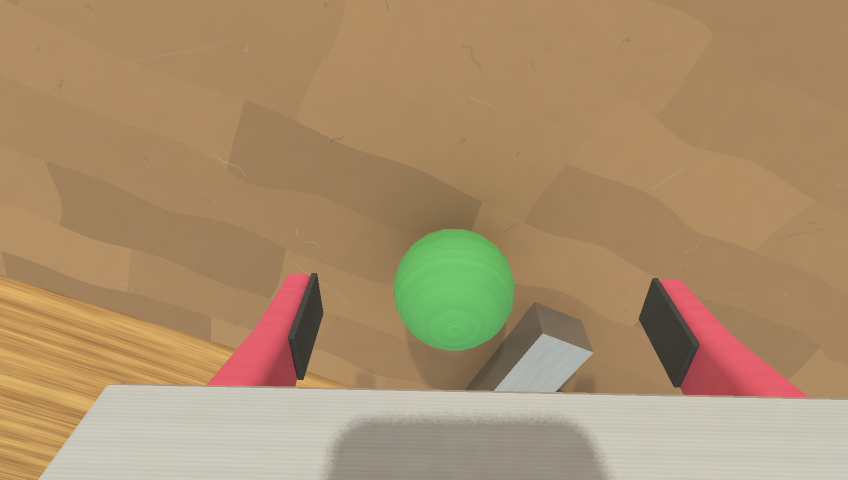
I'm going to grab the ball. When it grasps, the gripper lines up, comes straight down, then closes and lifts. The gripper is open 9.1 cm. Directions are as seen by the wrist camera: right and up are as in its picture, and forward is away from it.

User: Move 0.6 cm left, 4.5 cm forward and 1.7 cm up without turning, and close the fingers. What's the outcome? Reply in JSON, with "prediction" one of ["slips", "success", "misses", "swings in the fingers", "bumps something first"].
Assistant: {"prediction": "success"}

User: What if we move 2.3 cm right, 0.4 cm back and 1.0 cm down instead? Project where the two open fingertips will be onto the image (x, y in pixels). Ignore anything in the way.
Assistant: [402, 330] and [736, 336]
